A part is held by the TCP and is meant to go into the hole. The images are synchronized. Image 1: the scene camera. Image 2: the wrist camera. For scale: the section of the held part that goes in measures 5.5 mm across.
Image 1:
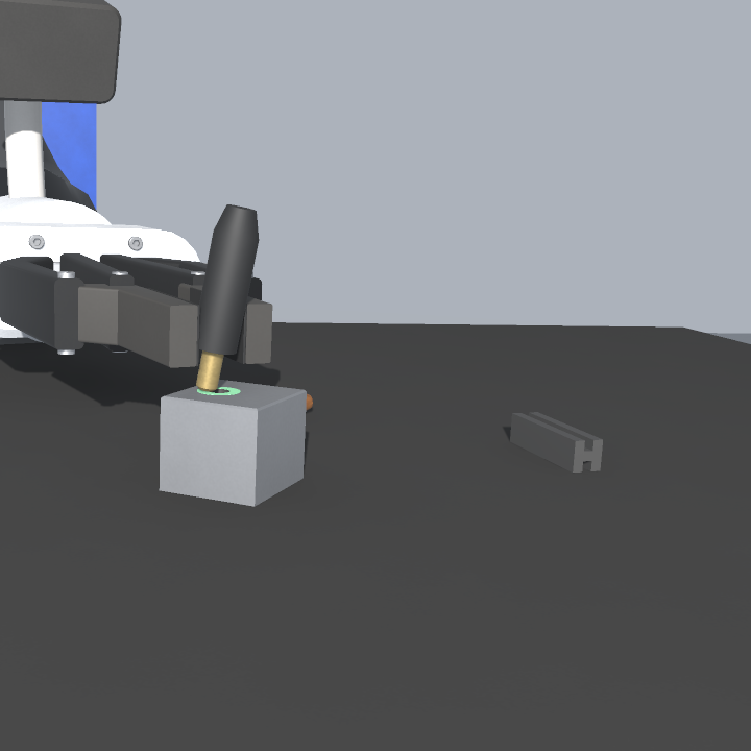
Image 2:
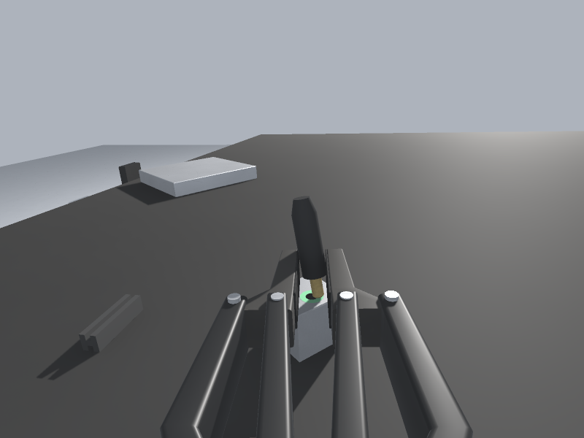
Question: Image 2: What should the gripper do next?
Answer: Swing the part's rear end 8 degrees to the right and 6 degrees nearer to the camera, pivoting on its leading end. Shift the part 3.2 mm to the left and 0.8 mm further from the camera. Then guide it straight in.
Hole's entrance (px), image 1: (218, 391)
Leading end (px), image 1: (206, 389)
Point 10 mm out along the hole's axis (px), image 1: (219, 352)
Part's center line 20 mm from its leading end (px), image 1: (220, 314)
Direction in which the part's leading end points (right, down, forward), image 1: [-0.22, 0.95, 0.20]
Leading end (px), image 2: (318, 296)
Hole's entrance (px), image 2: (311, 296)
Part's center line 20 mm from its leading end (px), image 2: (311, 256)
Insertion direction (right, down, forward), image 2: [0.05, 0.94, 0.34]
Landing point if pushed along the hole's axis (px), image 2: (318, 297)
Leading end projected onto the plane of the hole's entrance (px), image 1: (206, 391)

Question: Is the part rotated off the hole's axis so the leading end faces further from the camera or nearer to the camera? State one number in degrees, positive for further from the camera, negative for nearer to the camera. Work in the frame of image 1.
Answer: 3
